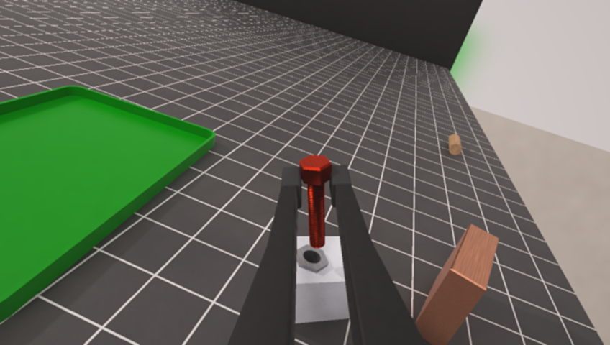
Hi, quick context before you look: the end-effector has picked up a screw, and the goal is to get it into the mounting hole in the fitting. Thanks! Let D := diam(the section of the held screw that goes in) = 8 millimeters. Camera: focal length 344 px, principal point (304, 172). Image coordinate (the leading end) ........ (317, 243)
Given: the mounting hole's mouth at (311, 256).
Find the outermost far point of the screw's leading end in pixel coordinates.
(318, 238)

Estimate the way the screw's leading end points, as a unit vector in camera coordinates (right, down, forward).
[0.04, 0.86, 0.51]

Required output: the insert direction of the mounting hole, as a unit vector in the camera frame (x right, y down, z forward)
[-0.25, 0.85, 0.47]

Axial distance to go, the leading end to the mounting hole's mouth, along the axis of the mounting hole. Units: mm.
8.5 mm

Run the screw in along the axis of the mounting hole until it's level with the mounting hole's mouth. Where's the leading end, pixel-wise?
(312, 255)

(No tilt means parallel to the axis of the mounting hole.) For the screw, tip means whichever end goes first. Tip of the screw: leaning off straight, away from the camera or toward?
Away

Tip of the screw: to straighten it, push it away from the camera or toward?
Toward

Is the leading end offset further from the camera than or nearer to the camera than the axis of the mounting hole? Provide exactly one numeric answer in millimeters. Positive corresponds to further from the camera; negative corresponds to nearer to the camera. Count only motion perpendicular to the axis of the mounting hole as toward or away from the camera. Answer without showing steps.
0.7

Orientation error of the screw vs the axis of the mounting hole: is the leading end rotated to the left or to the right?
Right

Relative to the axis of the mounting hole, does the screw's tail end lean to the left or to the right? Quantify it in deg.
16° left
